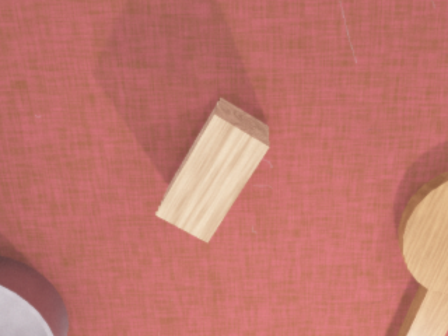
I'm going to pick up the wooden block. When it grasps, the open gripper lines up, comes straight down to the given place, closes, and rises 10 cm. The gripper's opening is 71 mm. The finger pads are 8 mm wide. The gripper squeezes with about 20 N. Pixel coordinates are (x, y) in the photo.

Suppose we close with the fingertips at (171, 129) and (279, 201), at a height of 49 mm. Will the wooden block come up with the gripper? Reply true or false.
false
